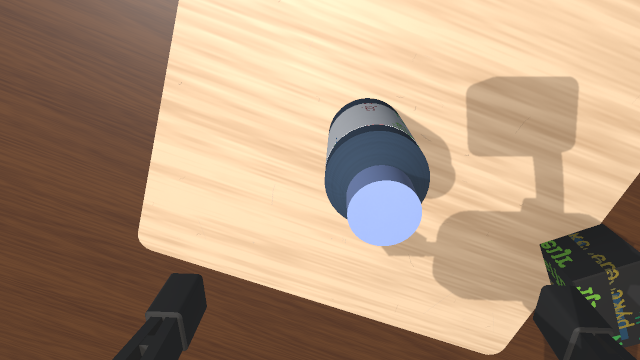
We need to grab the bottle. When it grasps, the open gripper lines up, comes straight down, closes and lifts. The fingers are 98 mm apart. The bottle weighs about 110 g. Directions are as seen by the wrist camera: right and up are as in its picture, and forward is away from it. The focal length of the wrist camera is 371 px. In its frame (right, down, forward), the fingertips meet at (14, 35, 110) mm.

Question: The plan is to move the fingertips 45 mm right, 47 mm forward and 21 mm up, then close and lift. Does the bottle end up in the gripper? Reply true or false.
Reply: false

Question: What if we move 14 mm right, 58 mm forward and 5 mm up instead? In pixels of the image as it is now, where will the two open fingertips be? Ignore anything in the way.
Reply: (274, 242) and (491, 248)

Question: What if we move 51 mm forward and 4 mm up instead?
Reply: (241, 247) and (467, 254)

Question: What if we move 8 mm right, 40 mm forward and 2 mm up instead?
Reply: (255, 256) and (499, 263)

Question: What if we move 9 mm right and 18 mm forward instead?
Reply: (247, 275) and (531, 284)
